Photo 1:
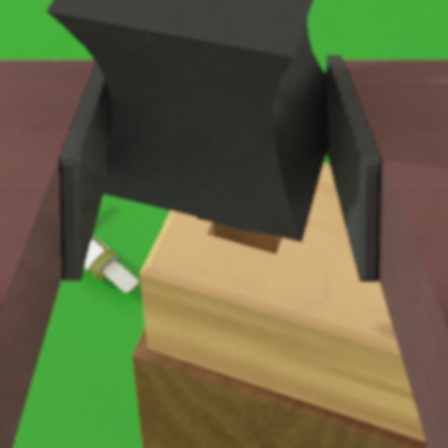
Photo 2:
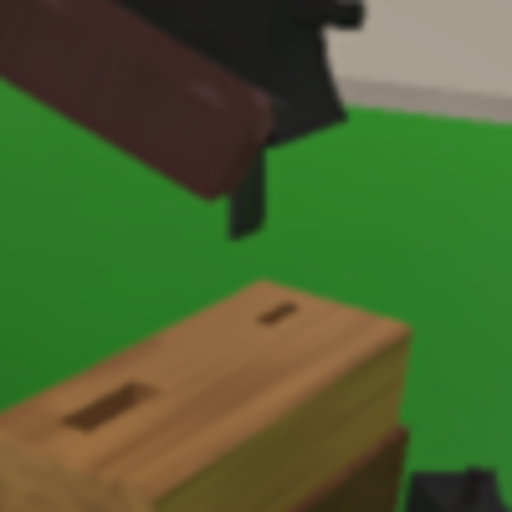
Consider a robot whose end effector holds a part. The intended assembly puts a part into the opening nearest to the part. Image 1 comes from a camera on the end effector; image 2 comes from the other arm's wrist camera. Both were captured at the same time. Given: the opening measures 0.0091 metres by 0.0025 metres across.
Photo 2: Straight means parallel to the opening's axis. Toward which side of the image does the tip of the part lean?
Right
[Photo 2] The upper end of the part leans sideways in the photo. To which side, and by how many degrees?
Left, 5°
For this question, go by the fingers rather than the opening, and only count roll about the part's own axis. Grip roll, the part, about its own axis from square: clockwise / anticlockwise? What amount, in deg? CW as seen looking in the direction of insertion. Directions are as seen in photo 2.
Clockwise, 18 degrees
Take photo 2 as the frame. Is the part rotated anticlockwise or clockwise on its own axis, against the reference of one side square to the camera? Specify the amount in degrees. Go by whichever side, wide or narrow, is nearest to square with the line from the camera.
Can't tell exactly from this view: probably between 45 degrees clockwise and 5 degrees clockwise. A closer look or another angle would help.
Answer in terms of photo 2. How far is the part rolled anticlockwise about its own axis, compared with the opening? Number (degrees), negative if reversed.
2
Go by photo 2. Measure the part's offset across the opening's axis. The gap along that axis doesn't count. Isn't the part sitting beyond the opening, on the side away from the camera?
Yes
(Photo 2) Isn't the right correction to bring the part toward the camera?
Yes
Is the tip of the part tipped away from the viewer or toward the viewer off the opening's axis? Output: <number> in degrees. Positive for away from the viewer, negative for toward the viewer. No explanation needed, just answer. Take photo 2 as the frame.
-4
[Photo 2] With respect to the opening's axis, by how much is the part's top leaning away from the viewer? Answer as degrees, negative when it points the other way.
4
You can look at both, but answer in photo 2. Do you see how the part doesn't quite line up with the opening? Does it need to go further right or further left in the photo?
It needs to go further right.
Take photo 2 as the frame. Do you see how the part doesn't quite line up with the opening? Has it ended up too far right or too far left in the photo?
It's ended up too far left.
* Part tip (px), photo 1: (230, 221)
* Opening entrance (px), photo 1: (244, 236)
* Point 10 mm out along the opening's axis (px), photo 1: (243, 180)
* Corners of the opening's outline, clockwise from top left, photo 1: (213, 218), (282, 238), (276, 254), (206, 234)
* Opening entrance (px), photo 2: (278, 313)
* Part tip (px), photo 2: (246, 234)
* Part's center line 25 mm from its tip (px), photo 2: (250, 43)
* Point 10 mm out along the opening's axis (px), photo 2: (287, 243)
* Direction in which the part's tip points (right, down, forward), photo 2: [-0.03, 0.93, 0.36]
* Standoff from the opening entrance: 9.7 mm
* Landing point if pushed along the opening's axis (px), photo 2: (238, 302)
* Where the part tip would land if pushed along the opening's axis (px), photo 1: (232, 276)
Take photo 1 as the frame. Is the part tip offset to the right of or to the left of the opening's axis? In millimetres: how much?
Left, 1.6 mm
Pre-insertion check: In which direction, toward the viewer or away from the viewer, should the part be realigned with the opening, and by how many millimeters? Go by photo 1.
Away from the viewer, 5.7 mm
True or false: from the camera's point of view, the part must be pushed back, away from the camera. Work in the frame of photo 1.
True
